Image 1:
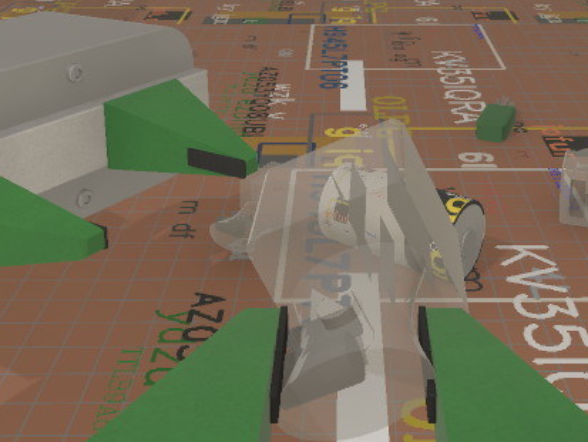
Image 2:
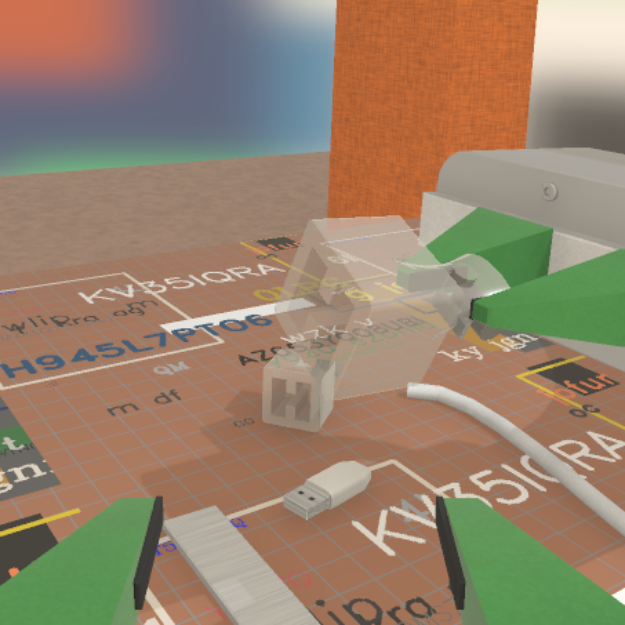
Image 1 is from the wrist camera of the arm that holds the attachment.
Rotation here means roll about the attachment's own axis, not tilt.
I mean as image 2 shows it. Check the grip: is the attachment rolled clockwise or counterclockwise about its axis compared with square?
Clockwise
